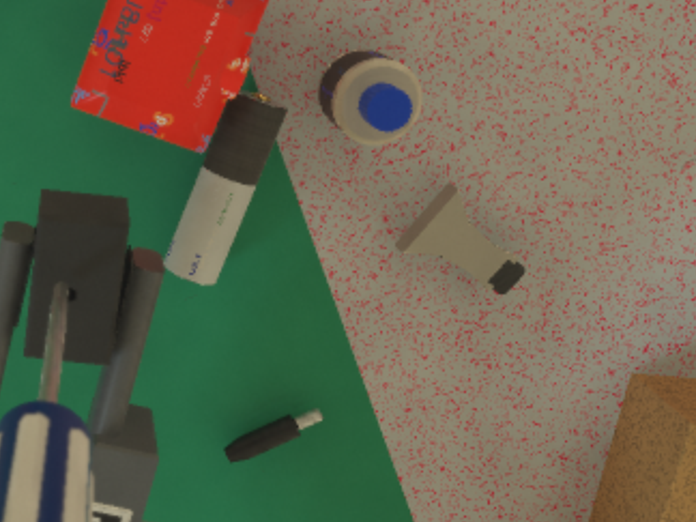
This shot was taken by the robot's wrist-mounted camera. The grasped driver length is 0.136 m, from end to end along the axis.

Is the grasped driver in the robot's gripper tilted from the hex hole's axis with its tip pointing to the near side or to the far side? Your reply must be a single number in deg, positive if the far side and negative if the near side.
-1
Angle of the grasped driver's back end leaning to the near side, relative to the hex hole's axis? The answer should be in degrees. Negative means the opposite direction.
-1
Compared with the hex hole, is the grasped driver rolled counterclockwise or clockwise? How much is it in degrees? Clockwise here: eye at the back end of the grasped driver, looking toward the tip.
Hard to tell from this view: somewhere between 21° clockwise and 14° counterclockwise. I'd look again from closer, or from another side.
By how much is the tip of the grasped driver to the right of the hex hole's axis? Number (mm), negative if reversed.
-2.1
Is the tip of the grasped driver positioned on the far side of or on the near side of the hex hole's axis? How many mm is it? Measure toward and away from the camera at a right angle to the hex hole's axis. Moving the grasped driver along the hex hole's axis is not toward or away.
near side, 3.2 mm
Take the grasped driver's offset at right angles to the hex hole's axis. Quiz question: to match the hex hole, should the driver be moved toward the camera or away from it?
Away from it
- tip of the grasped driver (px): (61, 288)
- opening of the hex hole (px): (69, 294)
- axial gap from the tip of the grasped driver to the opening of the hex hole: 3.0 mm
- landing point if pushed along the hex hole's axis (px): (61, 283)
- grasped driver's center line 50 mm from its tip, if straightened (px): (56, 373)
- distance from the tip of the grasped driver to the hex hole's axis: 3.8 mm
